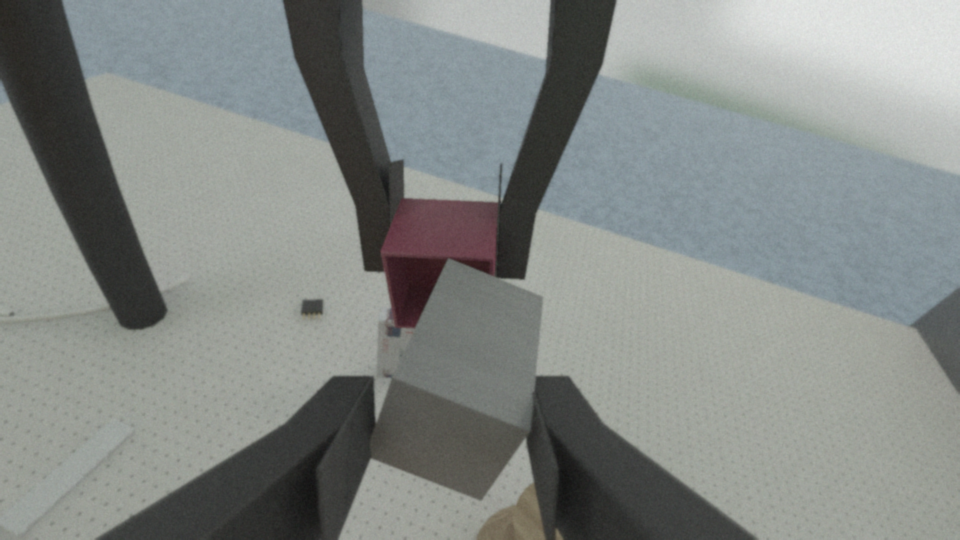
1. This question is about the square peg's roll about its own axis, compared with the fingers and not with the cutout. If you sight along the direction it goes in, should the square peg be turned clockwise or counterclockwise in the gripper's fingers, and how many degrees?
Counterclockwise, 19 degrees

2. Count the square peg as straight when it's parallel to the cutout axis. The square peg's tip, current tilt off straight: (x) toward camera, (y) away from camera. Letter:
y

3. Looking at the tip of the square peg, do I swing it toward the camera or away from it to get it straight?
Toward

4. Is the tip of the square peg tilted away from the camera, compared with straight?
Yes

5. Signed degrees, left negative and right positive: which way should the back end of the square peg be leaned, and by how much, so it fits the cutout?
+7°

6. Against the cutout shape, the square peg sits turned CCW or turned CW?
CW

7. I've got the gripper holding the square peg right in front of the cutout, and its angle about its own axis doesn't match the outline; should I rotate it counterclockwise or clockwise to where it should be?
Rotate it 18° counterclockwise.

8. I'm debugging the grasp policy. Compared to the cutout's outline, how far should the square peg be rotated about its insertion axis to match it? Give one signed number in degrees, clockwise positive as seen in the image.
-18°

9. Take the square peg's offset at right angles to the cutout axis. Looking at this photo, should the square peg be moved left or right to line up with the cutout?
It should be moved left.

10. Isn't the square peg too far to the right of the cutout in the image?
Yes

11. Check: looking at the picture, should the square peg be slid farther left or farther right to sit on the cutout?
Farther left
